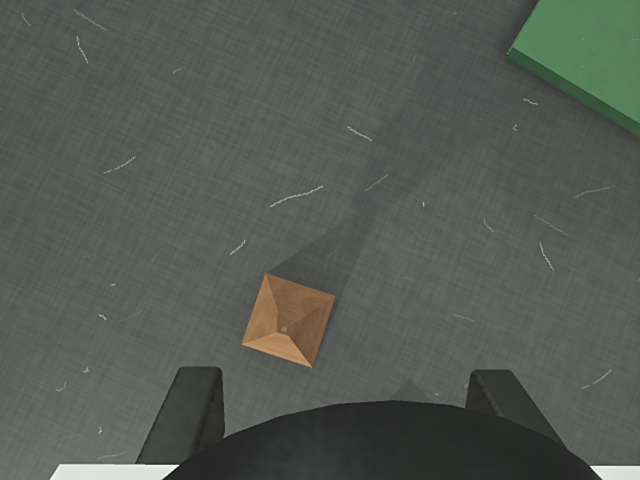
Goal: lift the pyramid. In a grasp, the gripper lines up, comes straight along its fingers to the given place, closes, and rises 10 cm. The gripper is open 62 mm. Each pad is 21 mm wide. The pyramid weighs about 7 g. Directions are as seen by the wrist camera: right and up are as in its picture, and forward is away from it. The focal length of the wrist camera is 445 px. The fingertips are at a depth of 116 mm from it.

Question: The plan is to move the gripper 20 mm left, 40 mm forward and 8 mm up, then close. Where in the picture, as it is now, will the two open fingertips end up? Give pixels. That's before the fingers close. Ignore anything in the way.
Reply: (193, 333) and (370, 335)

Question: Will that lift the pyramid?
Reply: Yes
